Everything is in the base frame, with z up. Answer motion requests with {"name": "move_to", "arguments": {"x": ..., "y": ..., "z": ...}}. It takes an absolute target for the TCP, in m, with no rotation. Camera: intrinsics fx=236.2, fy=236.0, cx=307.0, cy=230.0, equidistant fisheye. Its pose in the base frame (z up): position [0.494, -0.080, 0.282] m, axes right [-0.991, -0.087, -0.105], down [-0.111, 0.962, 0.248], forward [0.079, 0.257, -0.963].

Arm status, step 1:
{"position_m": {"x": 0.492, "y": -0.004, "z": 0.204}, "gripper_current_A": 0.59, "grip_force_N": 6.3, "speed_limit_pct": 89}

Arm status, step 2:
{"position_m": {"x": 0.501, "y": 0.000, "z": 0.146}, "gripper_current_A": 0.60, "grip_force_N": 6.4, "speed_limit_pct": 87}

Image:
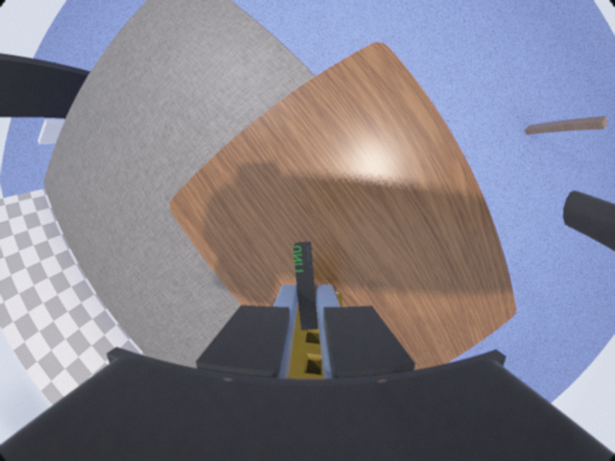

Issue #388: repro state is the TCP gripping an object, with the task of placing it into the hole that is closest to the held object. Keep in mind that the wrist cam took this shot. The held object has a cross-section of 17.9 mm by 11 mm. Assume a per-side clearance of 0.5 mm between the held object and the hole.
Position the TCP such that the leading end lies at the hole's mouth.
{"name": "move_to", "arguments": {"x": 0.493, "y": 0.043, "z": 0.141}}

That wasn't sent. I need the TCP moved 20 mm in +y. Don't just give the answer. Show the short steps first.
Now at {"x": 0.501, "y": 0.000, "z": 0.146}
Move by {"x": 0.000, "y": 0.020, "z": 0.000}
x: 0.501 + 0.000 = 0.501
y: 0.000 + 0.020 = 0.020
z: 0.146 + 0.000 = 0.146
Answer: {"name": "move_to", "arguments": {"x": 0.501, "y": 0.020, "z": 0.146}}
